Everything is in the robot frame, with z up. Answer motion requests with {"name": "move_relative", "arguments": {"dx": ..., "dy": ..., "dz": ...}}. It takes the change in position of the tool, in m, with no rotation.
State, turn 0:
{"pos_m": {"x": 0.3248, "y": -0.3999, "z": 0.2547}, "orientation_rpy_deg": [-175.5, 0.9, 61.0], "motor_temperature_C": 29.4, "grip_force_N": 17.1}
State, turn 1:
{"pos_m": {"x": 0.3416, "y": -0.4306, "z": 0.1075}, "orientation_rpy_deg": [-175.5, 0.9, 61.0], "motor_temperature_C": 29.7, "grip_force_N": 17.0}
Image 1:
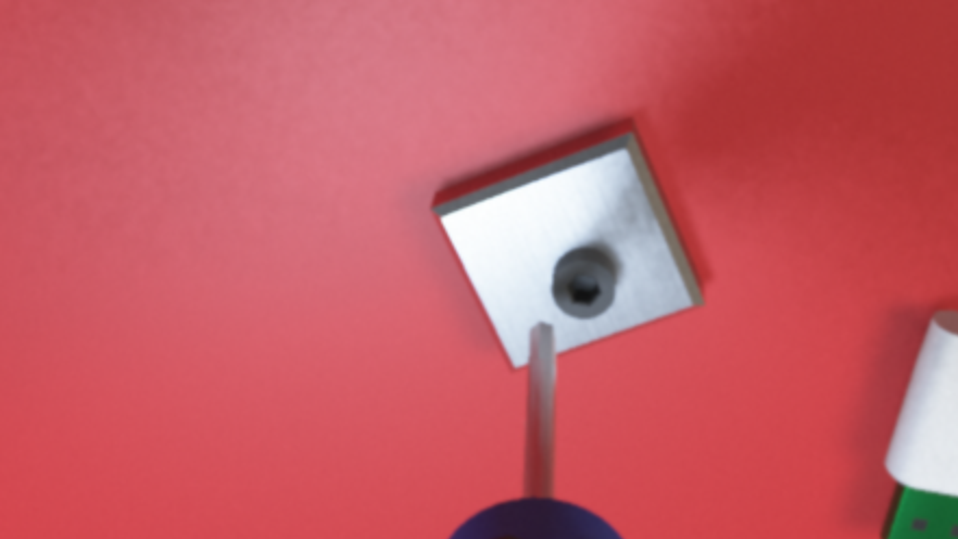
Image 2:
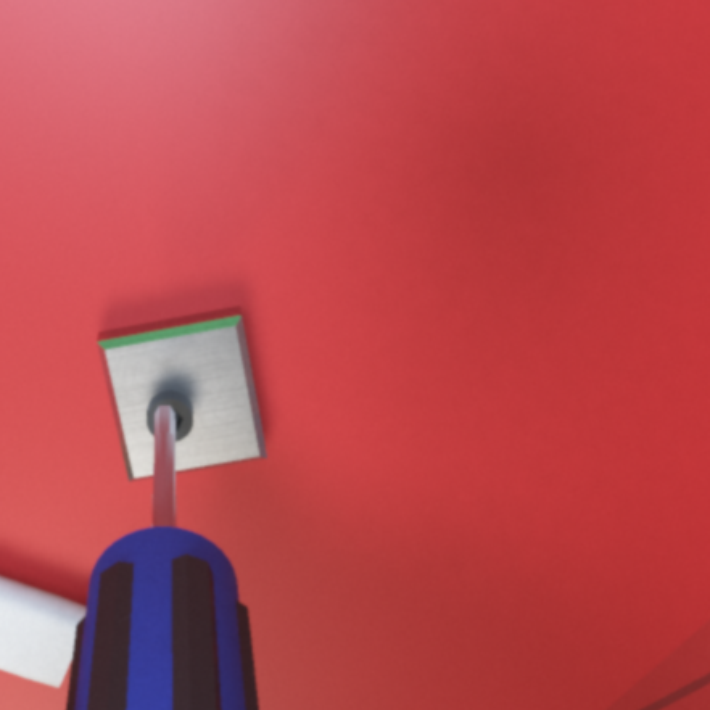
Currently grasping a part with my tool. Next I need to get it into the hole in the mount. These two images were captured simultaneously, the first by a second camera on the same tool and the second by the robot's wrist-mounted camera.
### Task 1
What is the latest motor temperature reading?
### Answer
29.7 C
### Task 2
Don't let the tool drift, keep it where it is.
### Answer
{"name": "move_relative", "arguments": {"dx": 0.0000, "dy": 0.0000, "dz": 0.0000}}
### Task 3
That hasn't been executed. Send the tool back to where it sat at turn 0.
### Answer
{"name": "move_relative", "arguments": {"dx": -0.0168, "dy": 0.0307, "dz": 0.1472}}
